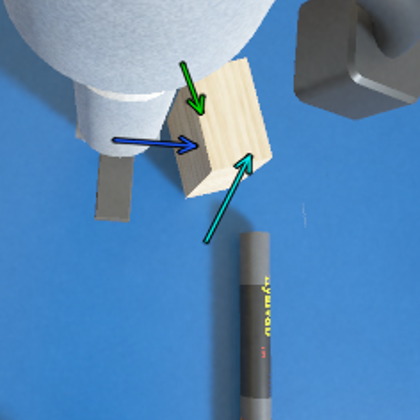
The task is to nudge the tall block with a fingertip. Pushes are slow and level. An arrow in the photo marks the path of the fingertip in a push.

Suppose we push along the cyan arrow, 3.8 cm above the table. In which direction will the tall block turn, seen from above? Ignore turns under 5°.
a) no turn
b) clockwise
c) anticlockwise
c

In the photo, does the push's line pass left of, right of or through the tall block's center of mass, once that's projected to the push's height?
Right of it

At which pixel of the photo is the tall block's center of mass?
(212, 136)

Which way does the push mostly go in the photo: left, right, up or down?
up

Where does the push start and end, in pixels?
From (206, 241) to (249, 156)
